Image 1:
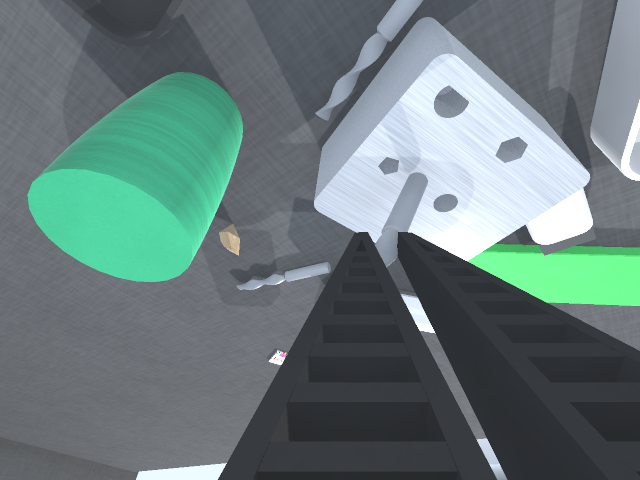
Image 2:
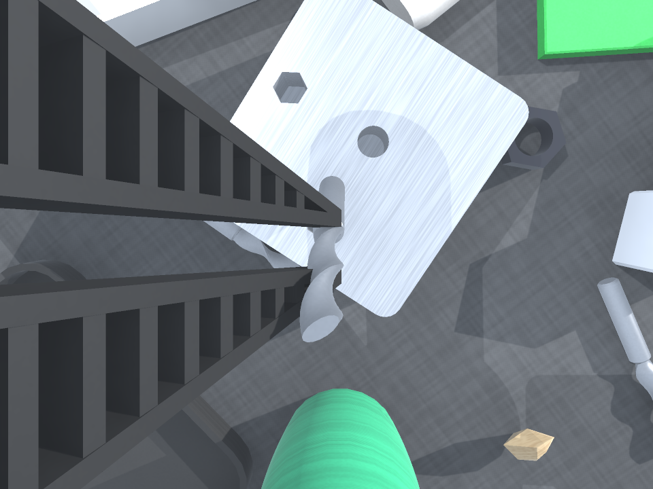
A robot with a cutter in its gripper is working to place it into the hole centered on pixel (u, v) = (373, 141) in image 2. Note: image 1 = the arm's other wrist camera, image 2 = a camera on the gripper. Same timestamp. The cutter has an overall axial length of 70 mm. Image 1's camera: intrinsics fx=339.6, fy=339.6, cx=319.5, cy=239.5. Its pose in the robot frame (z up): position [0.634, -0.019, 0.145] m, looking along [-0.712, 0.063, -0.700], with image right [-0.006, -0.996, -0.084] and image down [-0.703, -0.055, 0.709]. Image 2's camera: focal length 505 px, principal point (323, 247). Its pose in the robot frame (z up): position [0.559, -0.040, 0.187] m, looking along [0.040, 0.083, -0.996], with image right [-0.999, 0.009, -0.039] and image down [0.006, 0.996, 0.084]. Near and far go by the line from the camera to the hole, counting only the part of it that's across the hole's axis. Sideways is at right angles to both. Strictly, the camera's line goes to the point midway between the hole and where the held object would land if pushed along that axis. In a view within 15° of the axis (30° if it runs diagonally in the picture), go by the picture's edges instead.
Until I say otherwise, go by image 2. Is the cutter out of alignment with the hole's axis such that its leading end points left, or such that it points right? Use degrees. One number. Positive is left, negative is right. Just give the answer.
0

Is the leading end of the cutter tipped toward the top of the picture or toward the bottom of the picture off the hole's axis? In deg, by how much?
Up, 20 degrees

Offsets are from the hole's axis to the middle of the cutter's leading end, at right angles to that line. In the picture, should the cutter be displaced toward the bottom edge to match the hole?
No

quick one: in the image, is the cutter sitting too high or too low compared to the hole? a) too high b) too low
b
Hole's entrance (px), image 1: (445, 203)
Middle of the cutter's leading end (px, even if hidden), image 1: (418, 180)
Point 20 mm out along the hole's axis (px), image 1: (455, 240)
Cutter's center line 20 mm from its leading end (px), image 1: (403, 213)
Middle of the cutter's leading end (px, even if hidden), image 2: (332, 187)
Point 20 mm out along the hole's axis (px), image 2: (377, 131)
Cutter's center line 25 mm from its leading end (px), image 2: (329, 220)
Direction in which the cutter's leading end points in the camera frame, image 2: [0.04, -0.42, 0.90]
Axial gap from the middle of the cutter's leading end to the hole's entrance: 2.4 mm
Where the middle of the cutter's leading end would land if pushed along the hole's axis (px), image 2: (332, 187)
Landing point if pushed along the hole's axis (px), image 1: (417, 176)
